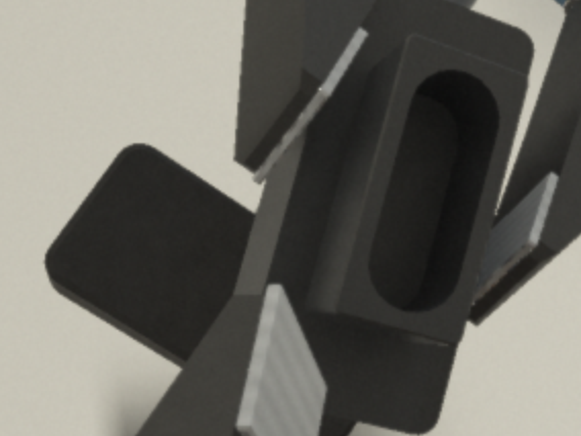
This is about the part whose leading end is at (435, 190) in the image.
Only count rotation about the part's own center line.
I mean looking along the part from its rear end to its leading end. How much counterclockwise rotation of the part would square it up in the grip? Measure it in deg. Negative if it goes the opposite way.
18
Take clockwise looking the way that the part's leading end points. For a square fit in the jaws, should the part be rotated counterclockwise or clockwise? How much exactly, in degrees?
Counterclockwise, 18°
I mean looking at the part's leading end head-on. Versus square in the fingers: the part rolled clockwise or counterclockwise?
Counterclockwise
